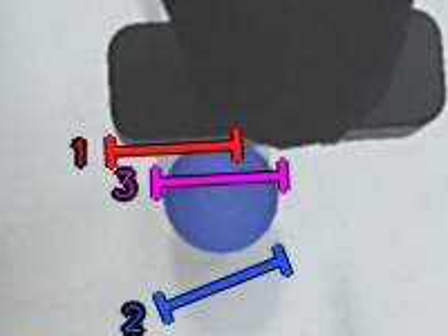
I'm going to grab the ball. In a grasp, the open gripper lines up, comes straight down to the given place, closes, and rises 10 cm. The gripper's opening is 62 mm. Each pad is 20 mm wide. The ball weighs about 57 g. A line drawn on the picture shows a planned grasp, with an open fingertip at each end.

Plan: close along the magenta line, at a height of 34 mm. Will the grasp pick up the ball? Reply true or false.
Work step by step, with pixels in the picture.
Open fingertips: (156, 182) and (283, 175)
Way in: clear.
The fingers overlap it by 22 mm from their tips.
Width at the pads: 54 mm
Once gripped, the pads press on it about 10° from head-on.
Weight: about 57 g
Center of mass: (220, 195), 8 mm horizontally from the middle of where it's gripped
The pads can hold that.
Answer: true
